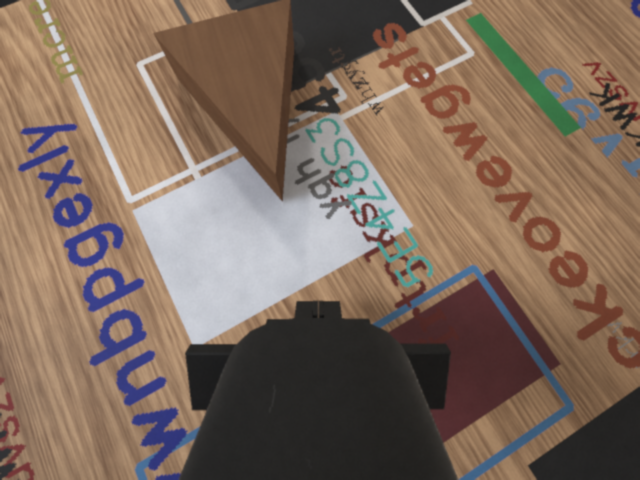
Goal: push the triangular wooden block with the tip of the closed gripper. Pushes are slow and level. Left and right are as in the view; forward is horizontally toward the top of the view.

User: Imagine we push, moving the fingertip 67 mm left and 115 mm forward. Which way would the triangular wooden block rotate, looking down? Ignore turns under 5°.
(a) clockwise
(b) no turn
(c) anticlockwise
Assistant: b

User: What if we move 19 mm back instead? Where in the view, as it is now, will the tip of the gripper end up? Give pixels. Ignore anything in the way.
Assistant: (318, 352)

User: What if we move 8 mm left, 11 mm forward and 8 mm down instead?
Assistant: (302, 289)

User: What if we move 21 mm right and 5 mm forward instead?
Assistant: (361, 299)

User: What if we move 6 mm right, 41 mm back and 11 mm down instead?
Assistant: (329, 400)
